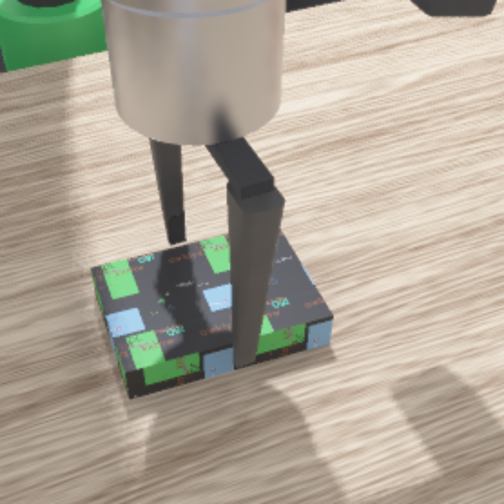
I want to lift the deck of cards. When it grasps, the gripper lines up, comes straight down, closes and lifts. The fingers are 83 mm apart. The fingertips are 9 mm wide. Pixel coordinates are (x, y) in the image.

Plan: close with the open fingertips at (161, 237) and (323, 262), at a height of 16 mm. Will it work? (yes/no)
no
